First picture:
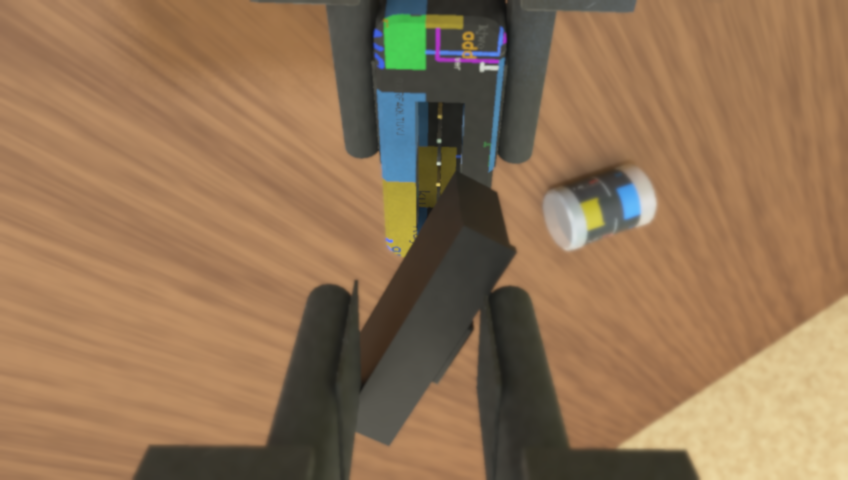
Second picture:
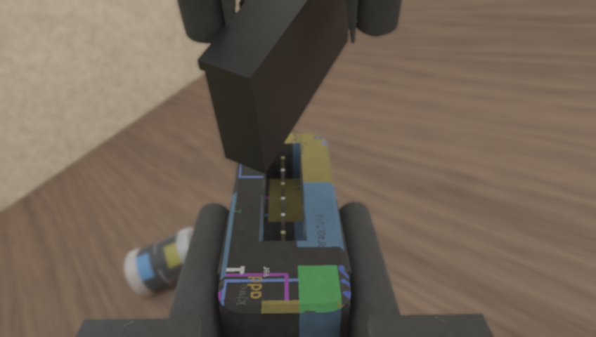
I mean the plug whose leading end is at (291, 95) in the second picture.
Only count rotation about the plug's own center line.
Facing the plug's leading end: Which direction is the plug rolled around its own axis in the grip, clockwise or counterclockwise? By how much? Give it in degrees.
counterclockwise, 28°
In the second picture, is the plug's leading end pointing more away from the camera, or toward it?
away
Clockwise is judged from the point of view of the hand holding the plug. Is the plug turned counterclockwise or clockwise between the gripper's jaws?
clockwise
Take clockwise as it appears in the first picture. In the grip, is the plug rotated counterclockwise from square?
no
